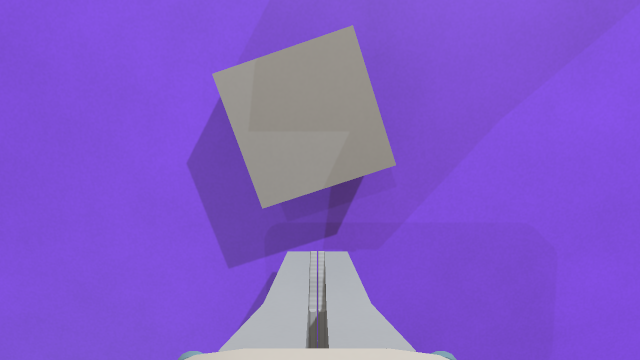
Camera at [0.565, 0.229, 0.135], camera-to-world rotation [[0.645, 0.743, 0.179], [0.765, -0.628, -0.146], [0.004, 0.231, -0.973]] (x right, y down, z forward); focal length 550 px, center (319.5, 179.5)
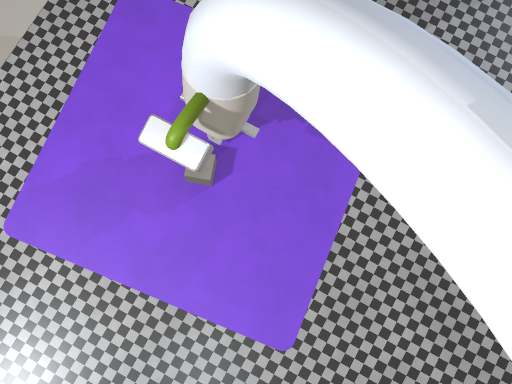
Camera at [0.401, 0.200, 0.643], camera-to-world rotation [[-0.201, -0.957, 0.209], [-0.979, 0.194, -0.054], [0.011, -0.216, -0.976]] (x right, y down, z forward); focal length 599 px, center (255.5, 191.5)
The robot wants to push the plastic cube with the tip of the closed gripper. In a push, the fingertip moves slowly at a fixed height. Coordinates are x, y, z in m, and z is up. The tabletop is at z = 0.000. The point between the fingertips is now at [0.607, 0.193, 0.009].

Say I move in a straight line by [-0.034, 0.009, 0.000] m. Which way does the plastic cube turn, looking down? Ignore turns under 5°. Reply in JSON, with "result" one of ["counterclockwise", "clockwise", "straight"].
{"result": "clockwise"}
